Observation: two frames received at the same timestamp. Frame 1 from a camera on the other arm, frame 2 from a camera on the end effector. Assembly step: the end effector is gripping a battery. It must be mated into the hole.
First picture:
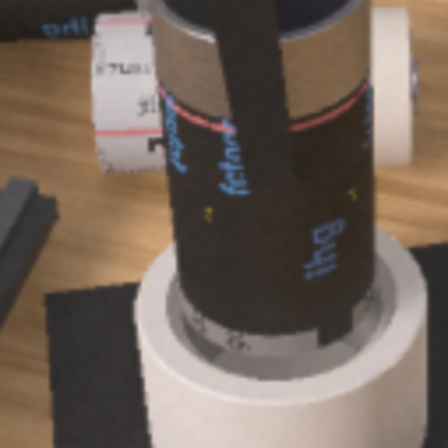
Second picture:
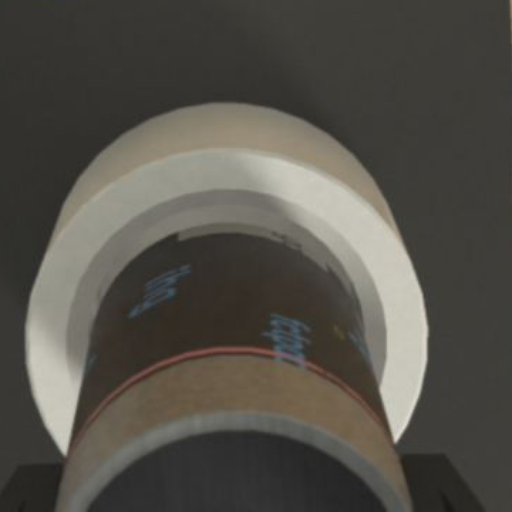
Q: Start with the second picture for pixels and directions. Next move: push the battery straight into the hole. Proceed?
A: Yes. It's lined up and straight, so guide it straight in.
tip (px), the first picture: (278, 288)
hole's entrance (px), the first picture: (281, 297)
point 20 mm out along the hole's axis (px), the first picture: (274, 182)
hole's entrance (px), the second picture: (226, 345)
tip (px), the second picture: (226, 354)
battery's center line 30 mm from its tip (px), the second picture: (231, 478)
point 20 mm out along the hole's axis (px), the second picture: (228, 420)
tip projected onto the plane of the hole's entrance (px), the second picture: (226, 349)
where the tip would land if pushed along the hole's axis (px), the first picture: (279, 297)
